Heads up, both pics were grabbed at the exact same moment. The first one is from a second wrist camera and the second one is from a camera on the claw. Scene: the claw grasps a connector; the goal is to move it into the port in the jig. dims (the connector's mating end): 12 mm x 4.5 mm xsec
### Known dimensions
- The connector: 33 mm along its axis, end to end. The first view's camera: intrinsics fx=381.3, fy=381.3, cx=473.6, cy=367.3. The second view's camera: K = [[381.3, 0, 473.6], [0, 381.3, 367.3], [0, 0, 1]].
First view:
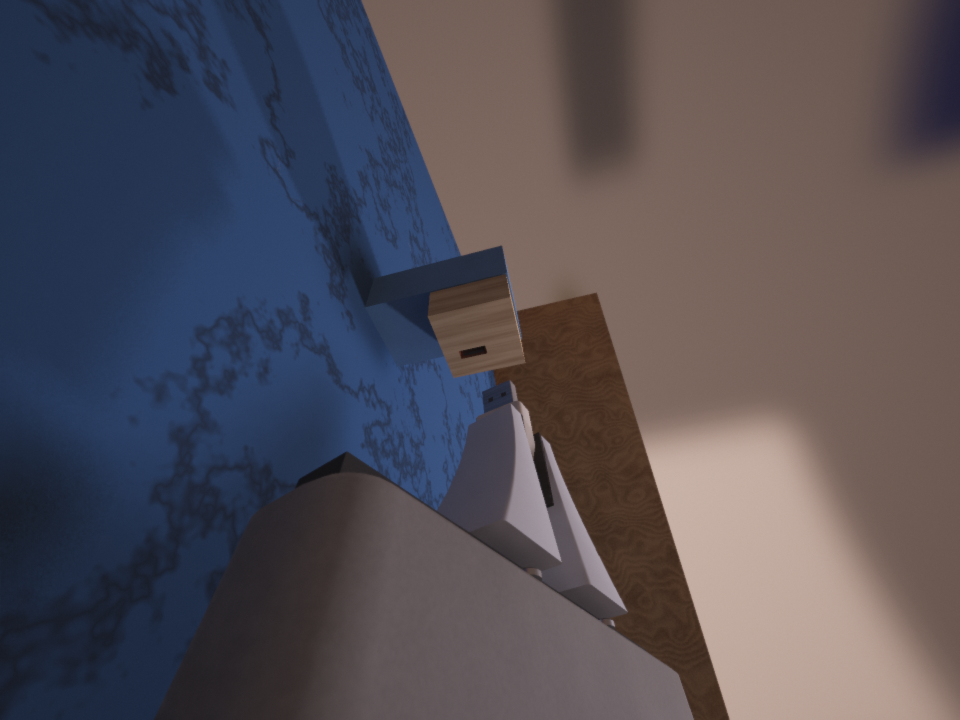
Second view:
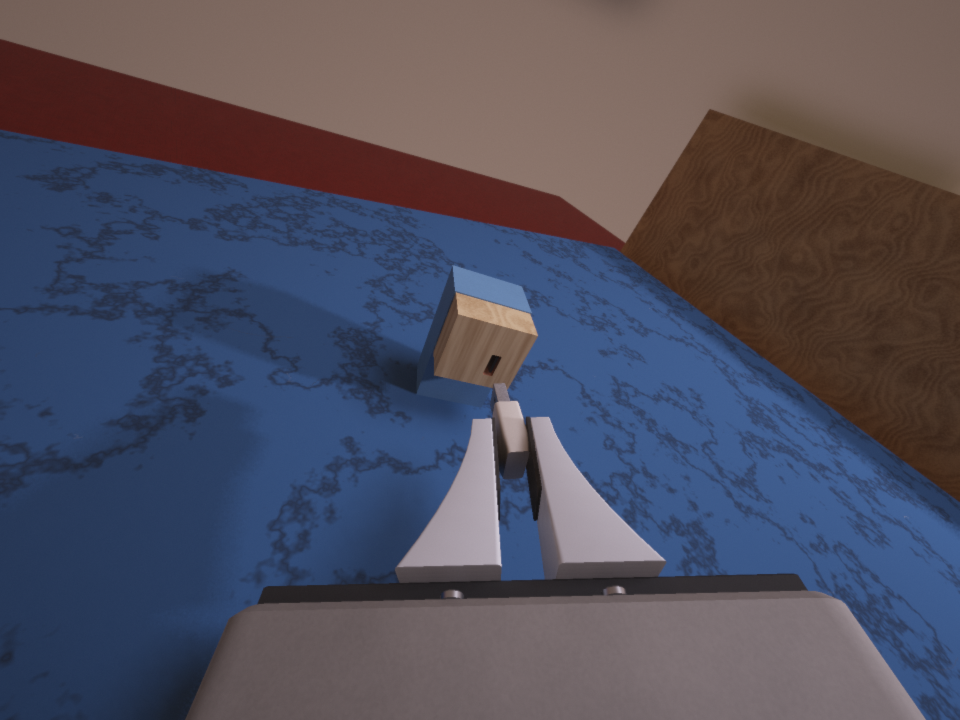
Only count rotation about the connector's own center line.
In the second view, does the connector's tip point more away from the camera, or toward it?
away
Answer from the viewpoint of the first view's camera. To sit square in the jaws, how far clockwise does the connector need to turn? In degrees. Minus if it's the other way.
-6
